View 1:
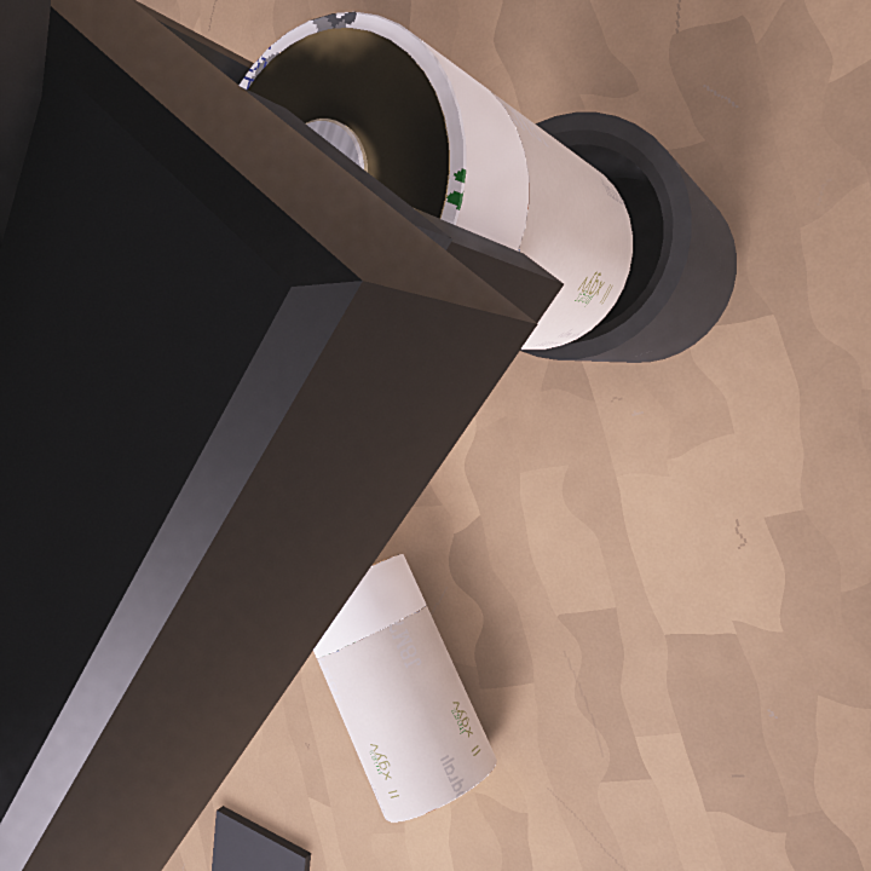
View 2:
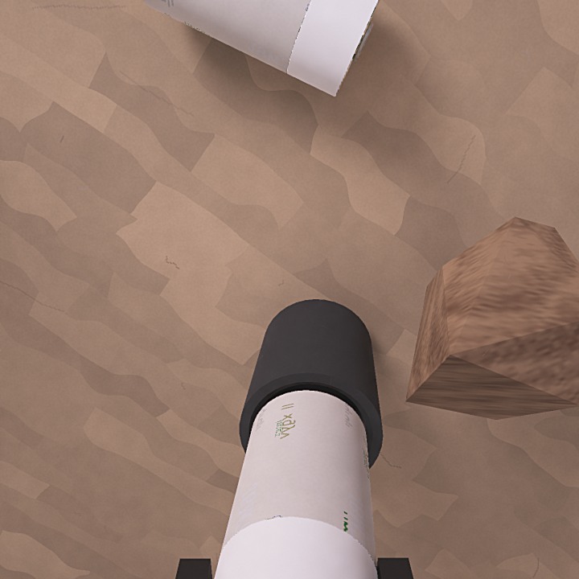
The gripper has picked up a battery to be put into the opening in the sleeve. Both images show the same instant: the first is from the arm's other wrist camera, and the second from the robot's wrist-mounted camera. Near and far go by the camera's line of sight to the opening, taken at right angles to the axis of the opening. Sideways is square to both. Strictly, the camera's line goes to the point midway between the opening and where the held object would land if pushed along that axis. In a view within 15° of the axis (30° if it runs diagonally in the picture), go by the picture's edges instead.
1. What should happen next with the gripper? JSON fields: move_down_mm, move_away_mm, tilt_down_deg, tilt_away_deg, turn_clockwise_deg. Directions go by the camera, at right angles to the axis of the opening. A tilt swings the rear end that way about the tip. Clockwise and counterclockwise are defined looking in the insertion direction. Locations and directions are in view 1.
{"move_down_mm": -4.2, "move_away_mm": -0.8, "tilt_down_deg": 0, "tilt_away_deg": 0, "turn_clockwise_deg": 0}
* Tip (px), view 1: (538, 253)
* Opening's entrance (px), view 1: (566, 238)
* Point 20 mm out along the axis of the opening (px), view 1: (523, 219)
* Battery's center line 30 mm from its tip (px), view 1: (459, 226)
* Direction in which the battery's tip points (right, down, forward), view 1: [0.48, -0.08, 0.87]
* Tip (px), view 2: (308, 438)
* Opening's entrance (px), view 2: (310, 435)
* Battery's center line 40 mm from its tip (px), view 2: (298, 557)
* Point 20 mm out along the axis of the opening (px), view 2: (306, 482)
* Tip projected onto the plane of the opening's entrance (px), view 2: (309, 423)
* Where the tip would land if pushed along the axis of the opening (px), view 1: (552, 259)

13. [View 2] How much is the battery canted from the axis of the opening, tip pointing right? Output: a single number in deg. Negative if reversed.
0
